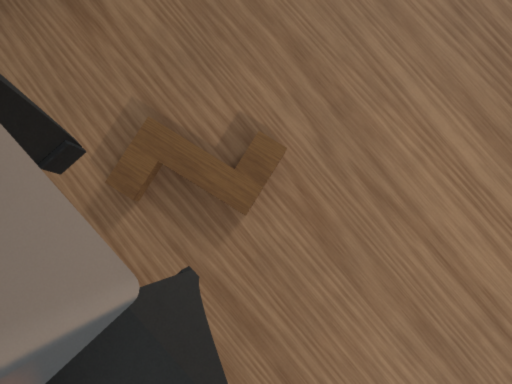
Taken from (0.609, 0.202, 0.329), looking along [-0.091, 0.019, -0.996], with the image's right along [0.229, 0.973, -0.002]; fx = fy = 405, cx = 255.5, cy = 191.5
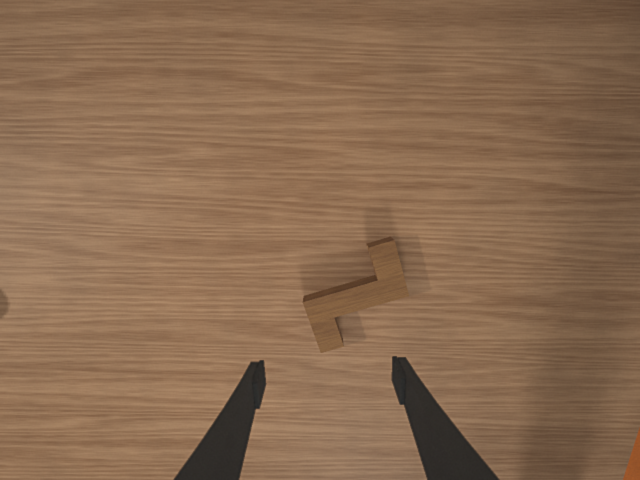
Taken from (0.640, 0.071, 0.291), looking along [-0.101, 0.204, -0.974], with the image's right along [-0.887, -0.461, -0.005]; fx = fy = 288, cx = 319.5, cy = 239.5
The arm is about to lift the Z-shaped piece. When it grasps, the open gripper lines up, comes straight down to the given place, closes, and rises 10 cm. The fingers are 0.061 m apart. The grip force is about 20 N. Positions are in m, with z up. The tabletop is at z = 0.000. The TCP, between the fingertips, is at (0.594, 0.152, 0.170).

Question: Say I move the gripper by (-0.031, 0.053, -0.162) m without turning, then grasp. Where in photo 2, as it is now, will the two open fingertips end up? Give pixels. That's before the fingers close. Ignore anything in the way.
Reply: (298, 320) and (355, 318)

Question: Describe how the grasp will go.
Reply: It's held firmly, and lifts cleanly.
